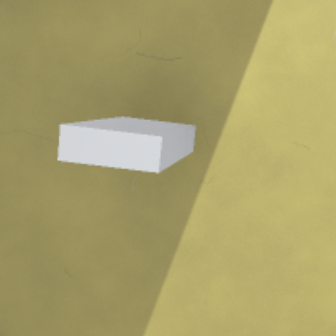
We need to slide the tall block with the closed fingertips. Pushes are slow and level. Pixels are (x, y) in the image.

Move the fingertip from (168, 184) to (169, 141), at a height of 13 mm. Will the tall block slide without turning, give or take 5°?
No
